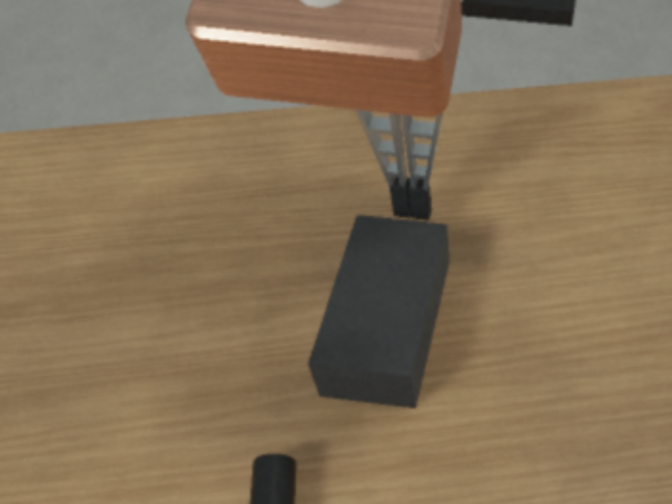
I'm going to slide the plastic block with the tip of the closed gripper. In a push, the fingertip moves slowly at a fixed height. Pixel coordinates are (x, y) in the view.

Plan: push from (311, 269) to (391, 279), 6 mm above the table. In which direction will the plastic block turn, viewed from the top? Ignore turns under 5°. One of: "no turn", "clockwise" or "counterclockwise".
clockwise
